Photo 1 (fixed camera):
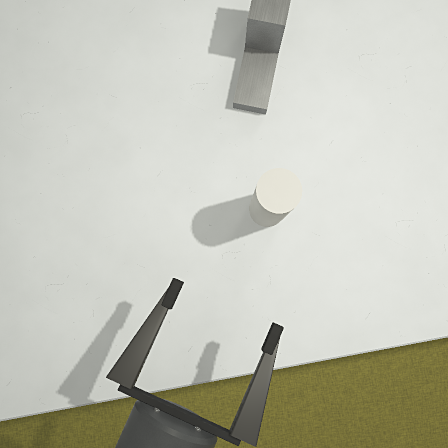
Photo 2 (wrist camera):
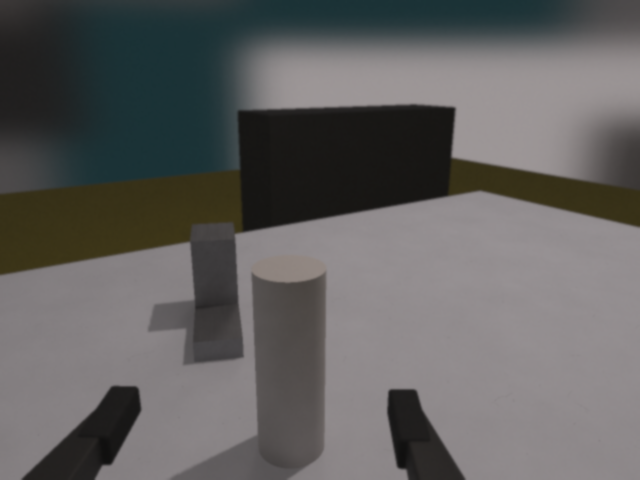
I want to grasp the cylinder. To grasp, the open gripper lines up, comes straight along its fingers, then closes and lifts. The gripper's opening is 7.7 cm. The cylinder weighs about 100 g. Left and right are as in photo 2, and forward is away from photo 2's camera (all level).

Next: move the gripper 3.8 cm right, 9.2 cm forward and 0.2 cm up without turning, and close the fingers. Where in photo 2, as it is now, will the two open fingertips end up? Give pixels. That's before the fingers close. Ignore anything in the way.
[282, 280] and [441, 281]

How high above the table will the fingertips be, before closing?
10.0 cm

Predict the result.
A finger hits the cylinder on the way in.
